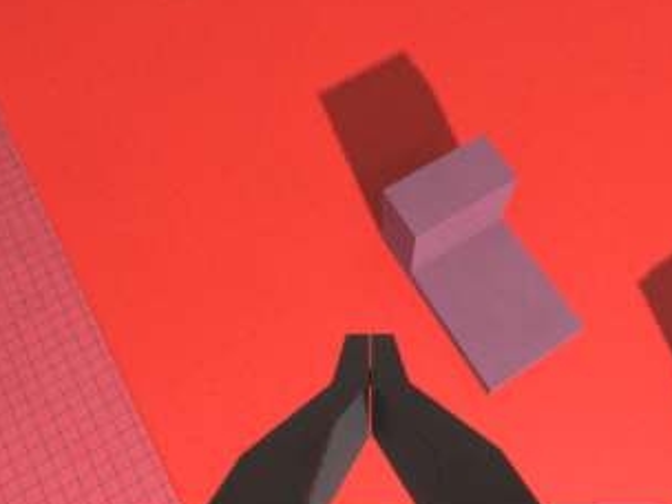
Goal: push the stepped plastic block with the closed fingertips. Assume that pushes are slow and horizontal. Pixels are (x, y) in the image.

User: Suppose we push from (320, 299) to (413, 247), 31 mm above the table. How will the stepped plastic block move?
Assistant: It slides along with almost no turn.
